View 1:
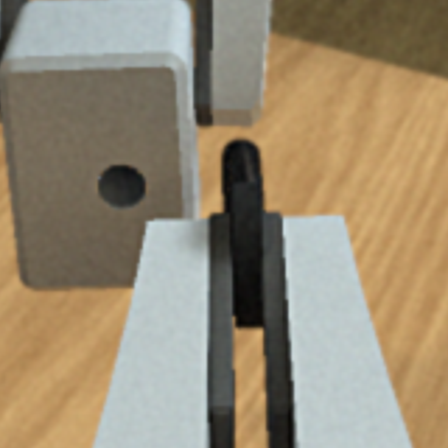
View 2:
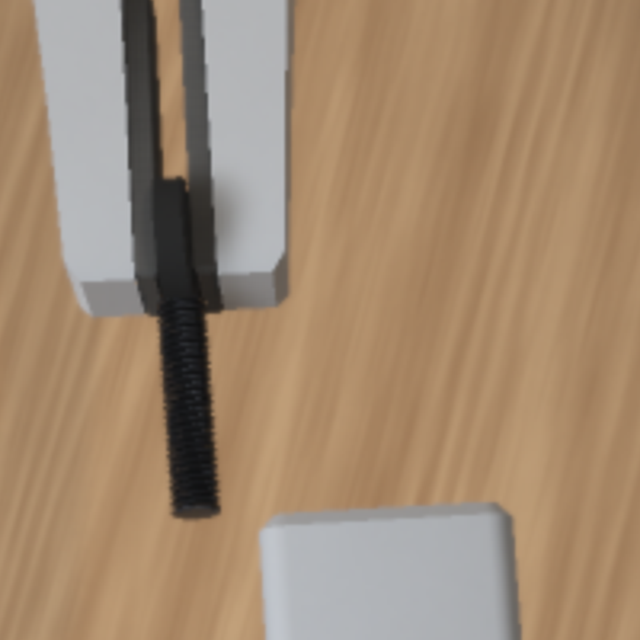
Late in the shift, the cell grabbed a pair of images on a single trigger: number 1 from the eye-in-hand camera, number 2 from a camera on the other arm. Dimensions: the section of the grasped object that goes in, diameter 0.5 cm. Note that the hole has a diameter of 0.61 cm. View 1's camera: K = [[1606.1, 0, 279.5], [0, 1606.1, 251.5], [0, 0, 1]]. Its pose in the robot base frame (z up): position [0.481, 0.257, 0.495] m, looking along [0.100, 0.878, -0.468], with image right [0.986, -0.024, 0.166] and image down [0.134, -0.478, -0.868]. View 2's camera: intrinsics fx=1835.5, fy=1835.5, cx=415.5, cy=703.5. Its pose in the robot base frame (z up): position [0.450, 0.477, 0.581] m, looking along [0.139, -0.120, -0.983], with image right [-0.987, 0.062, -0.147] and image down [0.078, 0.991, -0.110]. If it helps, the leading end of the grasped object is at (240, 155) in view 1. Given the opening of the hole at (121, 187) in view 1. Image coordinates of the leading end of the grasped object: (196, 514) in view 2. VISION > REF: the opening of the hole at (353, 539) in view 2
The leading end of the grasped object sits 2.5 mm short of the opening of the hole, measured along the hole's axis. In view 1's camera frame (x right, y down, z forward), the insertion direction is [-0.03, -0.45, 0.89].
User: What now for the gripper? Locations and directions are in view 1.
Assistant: Move the grasped object 15 mm left and 7 mm farther from the camera. Then slide it straight in.
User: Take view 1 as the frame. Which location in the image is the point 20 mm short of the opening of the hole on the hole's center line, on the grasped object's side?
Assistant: (111, 258)
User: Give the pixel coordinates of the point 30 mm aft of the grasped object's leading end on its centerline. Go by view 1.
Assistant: (247, 271)
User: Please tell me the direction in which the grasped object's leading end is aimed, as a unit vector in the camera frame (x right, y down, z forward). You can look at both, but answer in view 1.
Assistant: [-0.04, -0.47, 0.88]
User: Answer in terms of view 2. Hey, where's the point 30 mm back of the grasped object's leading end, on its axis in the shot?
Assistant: (174, 215)
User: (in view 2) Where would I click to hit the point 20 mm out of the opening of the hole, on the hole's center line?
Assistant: (341, 343)
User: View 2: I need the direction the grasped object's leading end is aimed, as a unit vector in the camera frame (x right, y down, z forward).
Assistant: [0.08, 0.99, -0.11]
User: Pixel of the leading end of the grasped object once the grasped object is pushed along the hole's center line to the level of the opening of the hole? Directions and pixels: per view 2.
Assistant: (197, 540)
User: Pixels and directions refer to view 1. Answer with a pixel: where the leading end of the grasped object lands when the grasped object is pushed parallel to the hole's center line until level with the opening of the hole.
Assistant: (240, 147)
